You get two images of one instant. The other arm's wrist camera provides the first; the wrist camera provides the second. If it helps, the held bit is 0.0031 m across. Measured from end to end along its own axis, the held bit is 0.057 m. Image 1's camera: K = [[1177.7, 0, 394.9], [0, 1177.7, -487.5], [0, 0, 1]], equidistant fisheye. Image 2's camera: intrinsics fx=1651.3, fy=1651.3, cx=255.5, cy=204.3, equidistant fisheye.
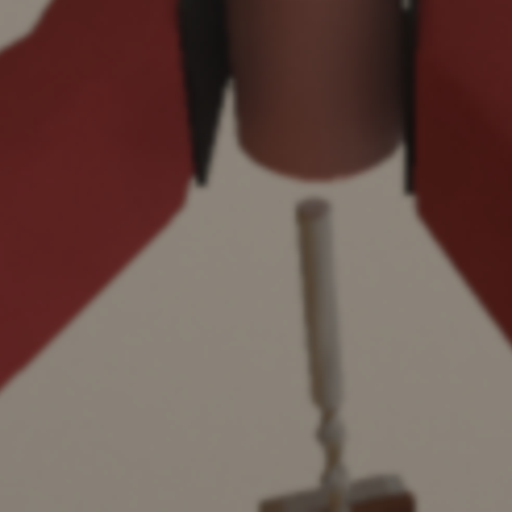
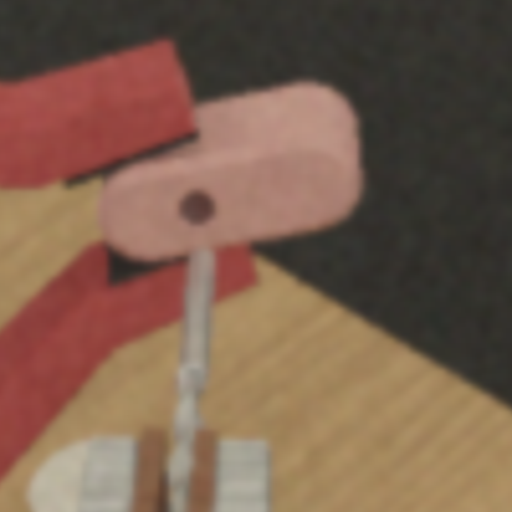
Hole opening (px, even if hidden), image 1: (317, 104)
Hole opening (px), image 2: (197, 209)
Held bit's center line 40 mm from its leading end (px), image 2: (186, 461)
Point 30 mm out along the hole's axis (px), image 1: (329, 362)
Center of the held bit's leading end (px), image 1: (313, 205)
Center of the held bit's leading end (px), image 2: (202, 258)
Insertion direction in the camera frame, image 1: [-0.01, -1.00, -0.07]
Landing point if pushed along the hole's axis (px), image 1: (308, 98)

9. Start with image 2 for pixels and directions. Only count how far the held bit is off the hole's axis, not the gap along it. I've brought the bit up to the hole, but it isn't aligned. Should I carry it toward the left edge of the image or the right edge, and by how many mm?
The left edge, 1.1 mm

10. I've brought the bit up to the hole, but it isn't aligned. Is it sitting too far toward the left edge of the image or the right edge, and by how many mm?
The right edge, 1.1 mm
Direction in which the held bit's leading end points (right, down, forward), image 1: [-0.02, -1.00, -0.08]
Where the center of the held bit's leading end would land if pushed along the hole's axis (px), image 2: (206, 212)
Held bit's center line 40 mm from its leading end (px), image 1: (334, 486)

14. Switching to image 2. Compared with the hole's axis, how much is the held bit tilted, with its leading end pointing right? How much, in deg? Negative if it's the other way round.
0
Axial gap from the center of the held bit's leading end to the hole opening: 11.2 mm
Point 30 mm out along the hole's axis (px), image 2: (183, 341)
